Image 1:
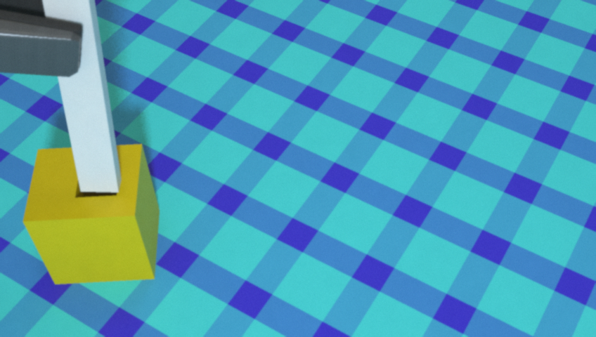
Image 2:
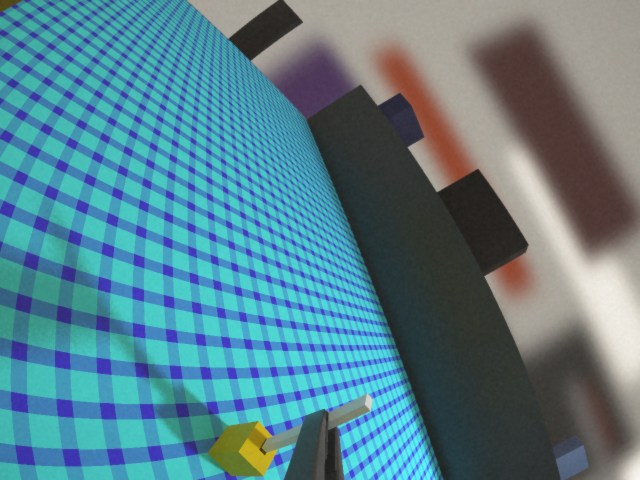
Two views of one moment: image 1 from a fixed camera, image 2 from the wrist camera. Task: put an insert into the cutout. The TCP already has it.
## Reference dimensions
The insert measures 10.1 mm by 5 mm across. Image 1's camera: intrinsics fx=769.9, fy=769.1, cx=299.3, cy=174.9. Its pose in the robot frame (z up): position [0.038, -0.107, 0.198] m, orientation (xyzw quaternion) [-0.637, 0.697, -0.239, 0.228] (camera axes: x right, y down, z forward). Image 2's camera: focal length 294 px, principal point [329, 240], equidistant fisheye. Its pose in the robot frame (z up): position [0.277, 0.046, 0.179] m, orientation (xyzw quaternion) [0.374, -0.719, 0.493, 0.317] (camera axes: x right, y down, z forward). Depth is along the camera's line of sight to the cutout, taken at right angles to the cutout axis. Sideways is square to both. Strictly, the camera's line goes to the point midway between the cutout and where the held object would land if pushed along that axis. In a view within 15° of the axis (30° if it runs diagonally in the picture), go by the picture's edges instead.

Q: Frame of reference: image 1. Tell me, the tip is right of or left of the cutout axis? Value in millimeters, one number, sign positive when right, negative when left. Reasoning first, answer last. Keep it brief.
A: Tip at [101, 185], cutout at [97, 187]
Gap along the axis ≈ 0.9 mm
Pushed straight in, it lands at [101, 187]
Its miss has a component of 4.5 px right
Scale that way ≈ 3.77 px/mm
Offset = 4.5 / 3.77 = 1.2 mm
=> +1.2
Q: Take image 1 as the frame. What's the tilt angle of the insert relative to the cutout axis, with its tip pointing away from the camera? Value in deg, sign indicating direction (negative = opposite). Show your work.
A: Tip at [101, 185]
50 mm back along its center line: [73, 26]
If it were straight, that would be at [52, 47]
The difference has a component of 17.4 px away from the camera
At about 2.88 px/mm, that's 17.4 / 2.88 = 6.0 mm
Its back end leans asin(6.0 / 50) = 7° that way, so its tip points towards the camera
=> -7
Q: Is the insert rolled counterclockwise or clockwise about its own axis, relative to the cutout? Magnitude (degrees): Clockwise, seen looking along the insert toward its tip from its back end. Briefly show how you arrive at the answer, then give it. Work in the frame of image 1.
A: Across its tip, its midline runs from [82, 185] to [119, 186]
Matched to the cutout, that would run from [82, 185] to [120, 185]
So it's rolled about 2° clockwise
=> 2° clockwise
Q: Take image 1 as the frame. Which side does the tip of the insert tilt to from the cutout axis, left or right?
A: Left
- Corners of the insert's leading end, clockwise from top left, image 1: [84, 178], [121, 179], [118, 192], [80, 191]
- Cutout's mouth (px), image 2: [265, 446]
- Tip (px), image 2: [267, 445]
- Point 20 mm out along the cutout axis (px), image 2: [288, 444]
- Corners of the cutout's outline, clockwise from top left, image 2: [265, 438], [271, 443], [264, 455], [259, 449]
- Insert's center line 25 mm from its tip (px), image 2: [293, 435]
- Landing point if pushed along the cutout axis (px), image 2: [266, 445]
